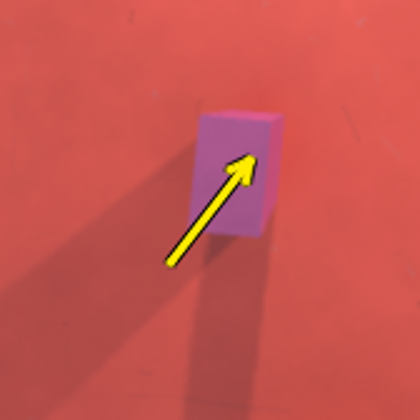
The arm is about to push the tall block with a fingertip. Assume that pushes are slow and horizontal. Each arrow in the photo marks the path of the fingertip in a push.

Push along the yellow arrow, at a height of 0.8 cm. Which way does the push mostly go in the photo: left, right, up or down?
up

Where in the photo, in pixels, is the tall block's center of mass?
[244, 163]

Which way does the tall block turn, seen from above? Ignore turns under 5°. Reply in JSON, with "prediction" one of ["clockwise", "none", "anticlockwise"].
{"prediction": "none"}
